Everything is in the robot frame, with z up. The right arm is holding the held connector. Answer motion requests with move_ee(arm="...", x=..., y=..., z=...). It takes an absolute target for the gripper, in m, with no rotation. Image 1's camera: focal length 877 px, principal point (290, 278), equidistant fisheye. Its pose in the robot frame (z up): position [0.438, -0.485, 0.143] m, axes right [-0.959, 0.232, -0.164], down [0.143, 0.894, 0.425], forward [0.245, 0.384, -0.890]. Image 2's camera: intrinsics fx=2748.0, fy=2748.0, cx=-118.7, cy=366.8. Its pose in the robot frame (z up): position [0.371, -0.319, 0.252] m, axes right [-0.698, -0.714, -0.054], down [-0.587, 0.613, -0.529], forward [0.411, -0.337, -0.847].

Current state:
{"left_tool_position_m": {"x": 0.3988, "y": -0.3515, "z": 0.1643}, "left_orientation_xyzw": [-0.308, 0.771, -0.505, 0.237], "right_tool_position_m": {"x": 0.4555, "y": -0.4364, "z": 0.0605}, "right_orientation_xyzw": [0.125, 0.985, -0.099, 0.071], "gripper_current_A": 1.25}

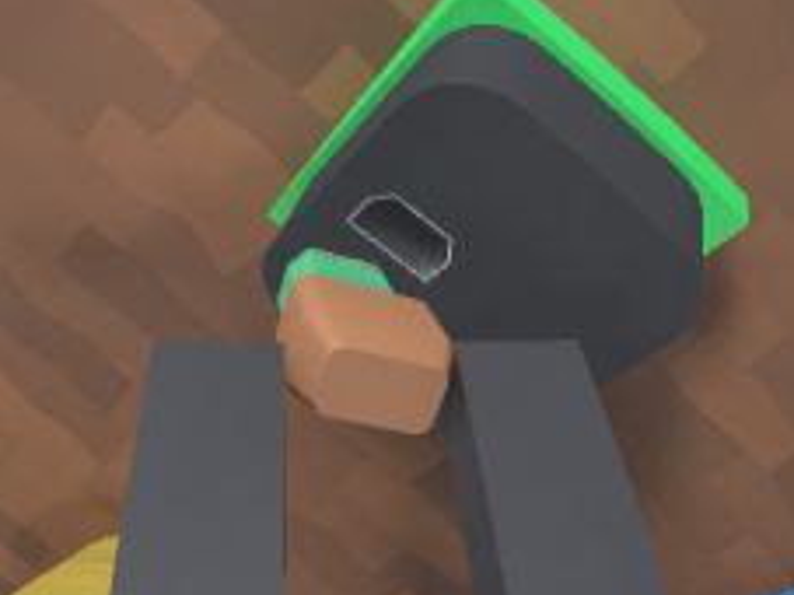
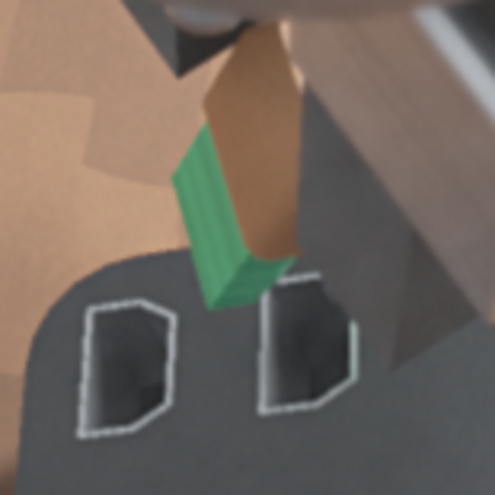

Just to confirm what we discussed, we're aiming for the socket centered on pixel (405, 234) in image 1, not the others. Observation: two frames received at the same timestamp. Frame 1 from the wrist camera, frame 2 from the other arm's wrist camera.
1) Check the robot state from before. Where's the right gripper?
{"x": 0.4555, "y": -0.4364, "z": 0.0605}

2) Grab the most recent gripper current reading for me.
1.25 A

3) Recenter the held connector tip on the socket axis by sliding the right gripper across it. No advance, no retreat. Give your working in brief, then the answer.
Now at {"x": 0.4555, "y": -0.4364, "z": 0.0605}
Move by {"x": -0.0064, "y": 0.0010, "z": 0.0016}
x: 0.4555 - 0.0064 = 0.4491
y: -0.4364 + 0.0010 = -0.4354
z: 0.0605 + 0.0016 = 0.0621
=> move_ee(arm="right", x=0.4491, y=-0.4354, z=0.0621)
